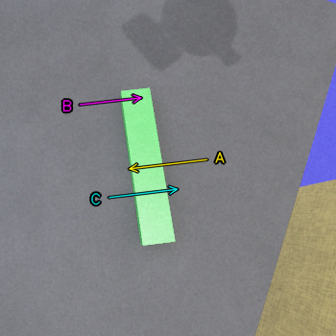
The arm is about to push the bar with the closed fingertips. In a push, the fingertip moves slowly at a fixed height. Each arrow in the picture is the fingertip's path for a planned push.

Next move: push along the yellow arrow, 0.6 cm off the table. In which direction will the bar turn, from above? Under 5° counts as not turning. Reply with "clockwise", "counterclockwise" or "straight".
clockwise
